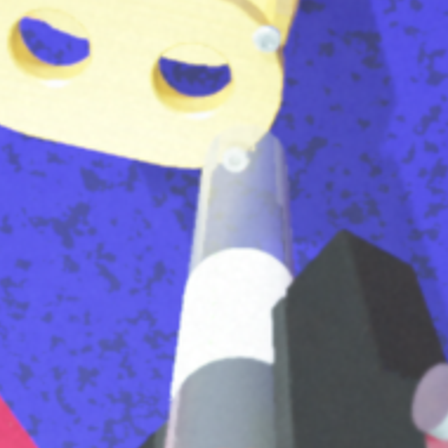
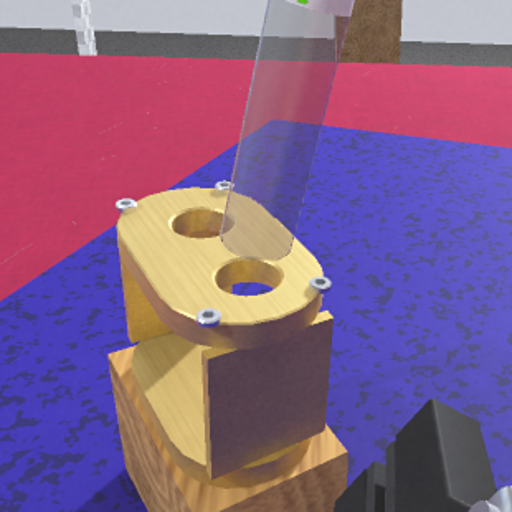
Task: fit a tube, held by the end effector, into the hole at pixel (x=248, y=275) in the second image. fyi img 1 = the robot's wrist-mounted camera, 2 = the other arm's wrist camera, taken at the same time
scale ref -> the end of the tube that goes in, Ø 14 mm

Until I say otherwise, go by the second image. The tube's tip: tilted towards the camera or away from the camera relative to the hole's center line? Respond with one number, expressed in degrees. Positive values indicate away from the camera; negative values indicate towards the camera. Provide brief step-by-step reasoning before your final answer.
If it were straight, the tube would be seen about 58° from end-on
It's seen about 63° from end-on
Its back end leans 63 - 58 = 5° away from the camera, so its tip points towards the camera
So: -5
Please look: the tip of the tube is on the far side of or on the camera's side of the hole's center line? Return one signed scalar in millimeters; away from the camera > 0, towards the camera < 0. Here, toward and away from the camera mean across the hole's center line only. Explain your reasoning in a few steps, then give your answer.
The second image: tip at (255, 245), hole at (248, 275)
The first image: tip at (245, 161), hole at (192, 81)
Let g be the gap along the axis, d the offset away from the second image's camera, and s the offset to the right in the second image
s ≈ 1.3 mm
In the second image it looks 5.9 mm out along the axis: 0.83 g + 0.56 d = 5.9
In the first image it looks 12.0 mm across the axis (right is positive): -0.91 d + 0.43 s = 12.0
Solving: g = 15.6 mm, d = -12.6 mm
So: -12.6
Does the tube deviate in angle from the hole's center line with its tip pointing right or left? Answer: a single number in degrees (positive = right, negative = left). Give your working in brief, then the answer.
Tip at (255, 245)
30 mm back along its center line: (288, 102)
If it were straight, that would be at (256, 101)
The difference has a component of 32.2 px right
At about 5.71 px/mm, that's 32.2 / 5.71 = 5.6 mm
Its back end leans asin(5.6 / 30) = 11° that way, so its tip points left
So: -11
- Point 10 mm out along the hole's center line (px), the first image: (186, 108)
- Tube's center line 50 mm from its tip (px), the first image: (241, 308)
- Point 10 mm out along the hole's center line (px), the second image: (248, 237)
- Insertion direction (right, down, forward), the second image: [-0.13, 0.85, 0.51]
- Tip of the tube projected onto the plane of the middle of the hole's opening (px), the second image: (254, 309)
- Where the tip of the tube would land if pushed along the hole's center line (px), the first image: (251, 115)
